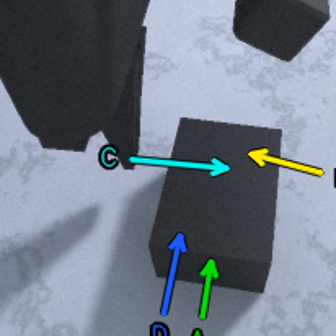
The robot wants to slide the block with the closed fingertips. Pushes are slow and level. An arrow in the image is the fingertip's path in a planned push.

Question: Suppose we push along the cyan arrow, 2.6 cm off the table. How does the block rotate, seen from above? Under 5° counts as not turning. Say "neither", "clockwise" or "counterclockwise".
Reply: clockwise
